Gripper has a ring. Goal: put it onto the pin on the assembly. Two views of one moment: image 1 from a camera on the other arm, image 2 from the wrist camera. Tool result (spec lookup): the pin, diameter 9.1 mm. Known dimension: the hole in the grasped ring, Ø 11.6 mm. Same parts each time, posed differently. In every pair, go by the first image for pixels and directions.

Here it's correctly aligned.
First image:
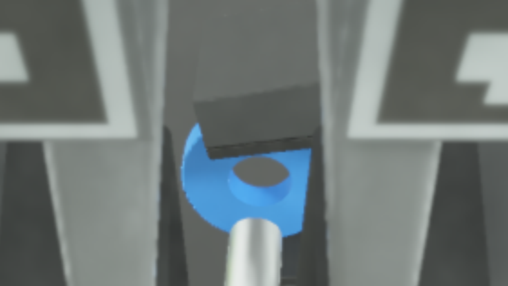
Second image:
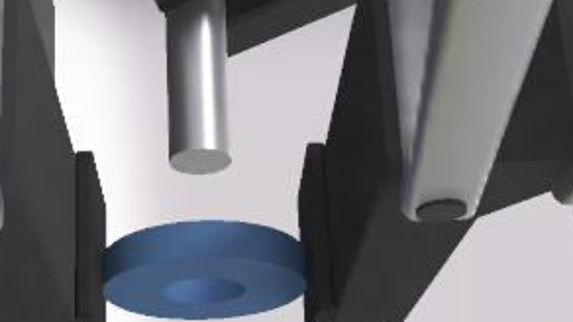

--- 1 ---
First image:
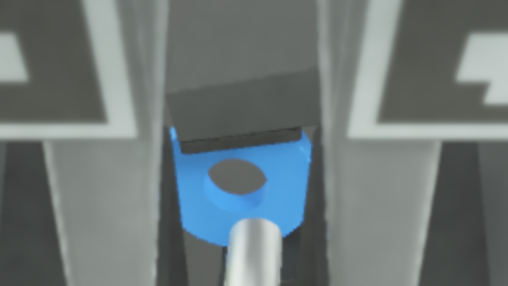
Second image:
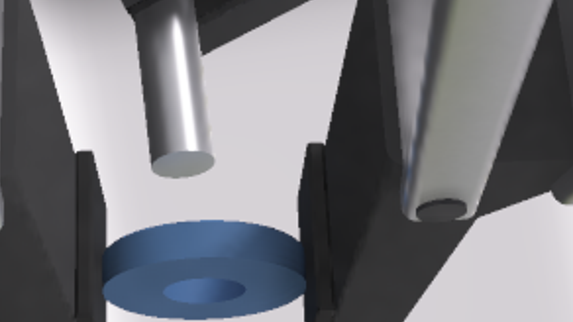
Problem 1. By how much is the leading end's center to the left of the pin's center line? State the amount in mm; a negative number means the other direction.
+4.2
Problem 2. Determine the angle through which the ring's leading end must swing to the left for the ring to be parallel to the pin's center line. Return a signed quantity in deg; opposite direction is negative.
-1
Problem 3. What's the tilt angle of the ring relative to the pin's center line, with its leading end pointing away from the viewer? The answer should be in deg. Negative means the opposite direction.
-5
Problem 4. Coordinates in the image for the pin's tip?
(255, 237)
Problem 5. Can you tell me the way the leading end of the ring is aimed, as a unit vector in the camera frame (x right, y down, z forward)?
[-0.07, 0.74, -0.67]

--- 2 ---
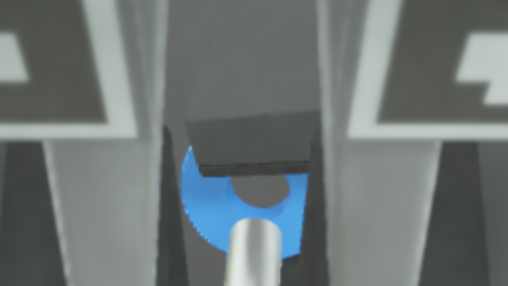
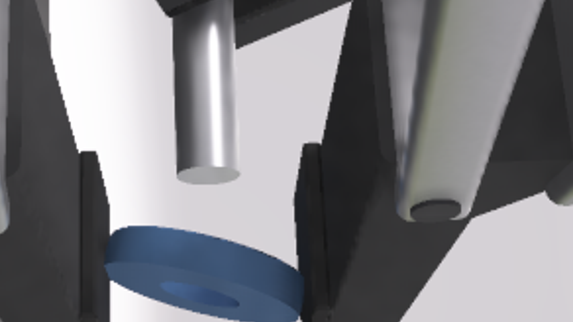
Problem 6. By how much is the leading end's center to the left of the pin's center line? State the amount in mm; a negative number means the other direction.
+0.2
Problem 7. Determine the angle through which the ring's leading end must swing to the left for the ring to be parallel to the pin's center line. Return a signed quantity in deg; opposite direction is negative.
-4
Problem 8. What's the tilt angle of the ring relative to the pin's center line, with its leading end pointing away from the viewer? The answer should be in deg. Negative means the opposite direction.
-15
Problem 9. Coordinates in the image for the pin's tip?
(255, 237)
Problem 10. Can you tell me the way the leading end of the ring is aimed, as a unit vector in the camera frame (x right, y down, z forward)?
[-0.12, 0.60, -0.79]

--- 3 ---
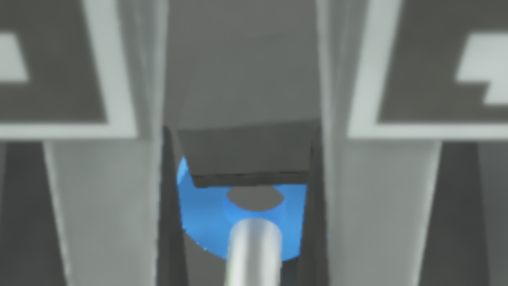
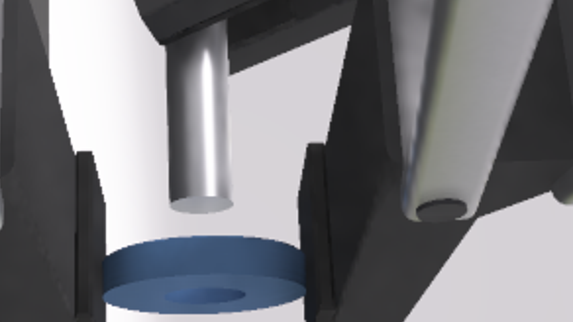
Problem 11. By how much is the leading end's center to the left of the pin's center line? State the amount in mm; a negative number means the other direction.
+0.6
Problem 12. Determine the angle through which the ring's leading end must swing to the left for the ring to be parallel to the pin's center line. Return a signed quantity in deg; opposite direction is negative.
0
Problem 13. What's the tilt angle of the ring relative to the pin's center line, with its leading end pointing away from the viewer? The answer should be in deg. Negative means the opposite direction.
0
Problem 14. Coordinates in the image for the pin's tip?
(255, 237)
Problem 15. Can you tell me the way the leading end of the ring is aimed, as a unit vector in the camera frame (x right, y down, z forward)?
[-0.06, 0.79, -0.60]
